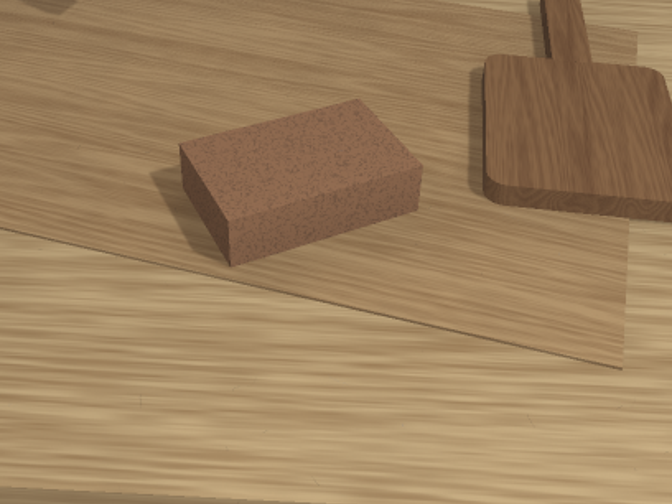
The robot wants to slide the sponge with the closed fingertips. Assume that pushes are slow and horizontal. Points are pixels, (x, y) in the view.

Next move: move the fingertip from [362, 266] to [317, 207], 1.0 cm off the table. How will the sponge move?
It slides along with almost no turn.
